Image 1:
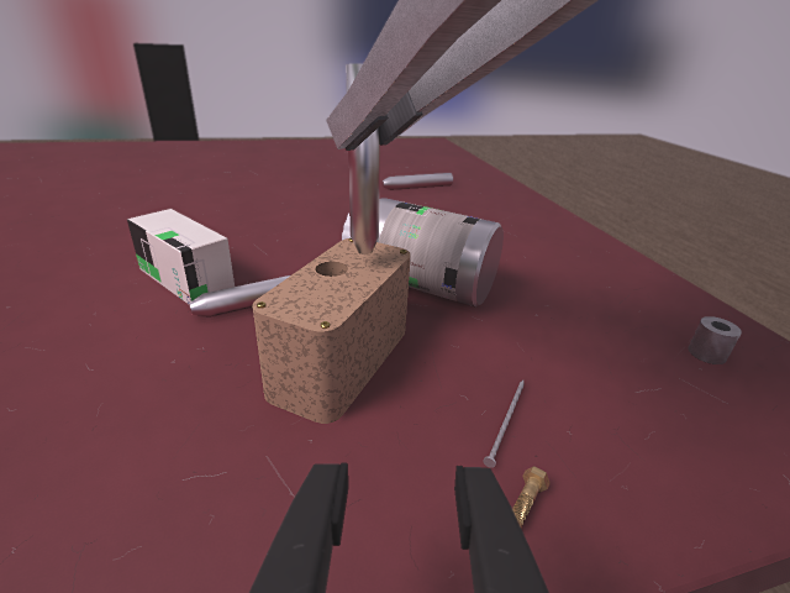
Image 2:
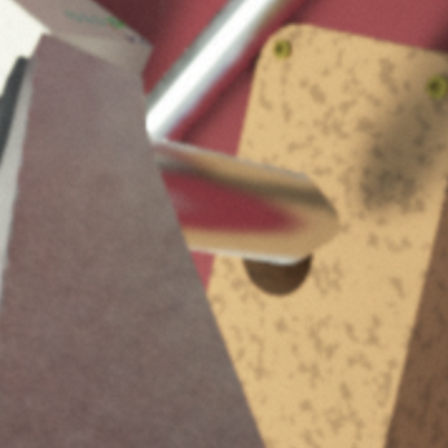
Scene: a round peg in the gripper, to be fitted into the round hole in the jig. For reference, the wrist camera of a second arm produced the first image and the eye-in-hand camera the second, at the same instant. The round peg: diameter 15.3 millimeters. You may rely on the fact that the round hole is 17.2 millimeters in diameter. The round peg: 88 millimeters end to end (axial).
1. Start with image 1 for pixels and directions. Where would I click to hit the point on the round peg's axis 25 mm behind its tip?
(364, 204)
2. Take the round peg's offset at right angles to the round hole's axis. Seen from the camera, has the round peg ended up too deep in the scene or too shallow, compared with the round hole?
Too deep
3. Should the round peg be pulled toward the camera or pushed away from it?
pulled
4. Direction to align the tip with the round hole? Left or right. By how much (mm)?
17.6 mm left
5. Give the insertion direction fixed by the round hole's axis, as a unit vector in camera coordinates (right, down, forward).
[-0.05, 0.86, 0.51]
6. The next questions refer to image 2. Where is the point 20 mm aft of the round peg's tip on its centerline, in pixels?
(244, 208)
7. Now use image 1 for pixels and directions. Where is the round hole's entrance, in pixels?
(331, 268)
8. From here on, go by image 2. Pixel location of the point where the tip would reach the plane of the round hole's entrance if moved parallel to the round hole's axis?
(350, 222)
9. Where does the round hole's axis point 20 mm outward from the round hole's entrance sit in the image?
(206, 255)
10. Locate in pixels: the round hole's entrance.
(275, 250)
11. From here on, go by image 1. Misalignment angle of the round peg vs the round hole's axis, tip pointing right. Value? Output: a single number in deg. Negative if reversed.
1
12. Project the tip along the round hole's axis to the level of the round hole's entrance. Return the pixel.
(364, 267)
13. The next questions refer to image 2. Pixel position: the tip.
(322, 223)
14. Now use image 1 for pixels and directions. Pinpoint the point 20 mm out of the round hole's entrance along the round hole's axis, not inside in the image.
(330, 233)
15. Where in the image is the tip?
(365, 252)
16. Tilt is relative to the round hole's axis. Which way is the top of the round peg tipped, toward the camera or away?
away
